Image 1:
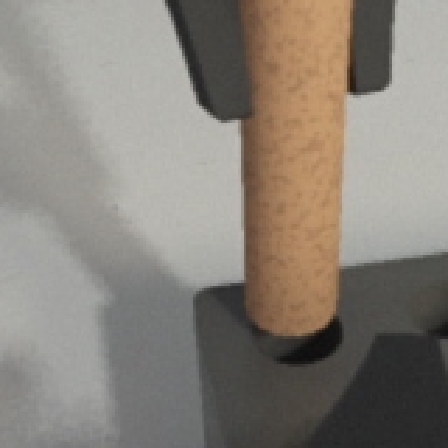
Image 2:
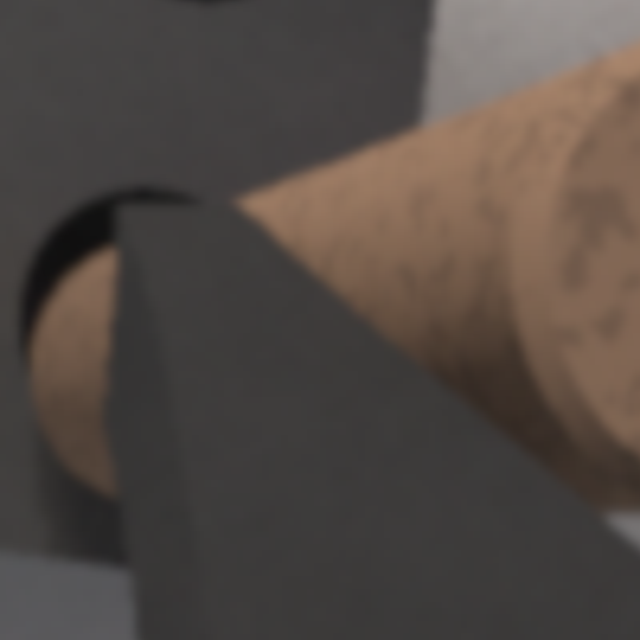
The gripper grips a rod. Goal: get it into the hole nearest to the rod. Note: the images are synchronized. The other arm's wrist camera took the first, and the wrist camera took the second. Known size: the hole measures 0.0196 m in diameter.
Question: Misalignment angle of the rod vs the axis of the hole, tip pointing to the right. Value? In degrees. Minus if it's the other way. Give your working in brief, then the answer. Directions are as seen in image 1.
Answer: Tip at (290,306)
50 mm back along its center line: (292,108)
If it were straight, that would be at (287,100)
The difference has a component of 5.2 px to the right
At about 5.56 px/mm, that's 5.2 / 5.56 = 0.9 mm
Its back end leans asin(0.9 / 50) = 1° that way, so its tip points to the left
Final answer: -1

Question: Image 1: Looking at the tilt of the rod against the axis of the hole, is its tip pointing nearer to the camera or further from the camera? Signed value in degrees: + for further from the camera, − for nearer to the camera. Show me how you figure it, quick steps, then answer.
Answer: If it were straight, the rod would be seen about 48° from end-on
It's seen about 45° from end-on
Its back end leans 48 - 45 = 3° nearer to the camera, so its tip points further from the camera
Final answer: 3

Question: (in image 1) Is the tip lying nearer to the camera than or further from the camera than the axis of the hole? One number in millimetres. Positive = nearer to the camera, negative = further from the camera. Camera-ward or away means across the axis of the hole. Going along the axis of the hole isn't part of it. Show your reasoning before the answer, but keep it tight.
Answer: Image 1: tip at (290,306), hole at (296,332)
Image 2: tip at (155,373), hole at (145,317)
Let g be the gap along the axis, d the offset away from image 1's camera, and s the offset to the right in image 1
s ≈ -1.2 mm
In image 1 it looks 5.5 mm out along the axis: 0.73 g + 0.68 d = 5.5
In image 2 it looks 4.1 mm across the axis (down is positive): 0.93 d - 0.37 s = 4.1
Solving: g = 3.9 mm, d = 3.9 mm
Final answer: -3.9
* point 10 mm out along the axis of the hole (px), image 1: (296,296)
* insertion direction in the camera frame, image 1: [-0.03, 0.75, 0.67]
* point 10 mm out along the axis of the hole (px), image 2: (180,316)
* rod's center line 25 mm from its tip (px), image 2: (252,356)
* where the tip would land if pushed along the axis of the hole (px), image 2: (142,372)
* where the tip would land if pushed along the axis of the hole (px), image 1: (291,320)
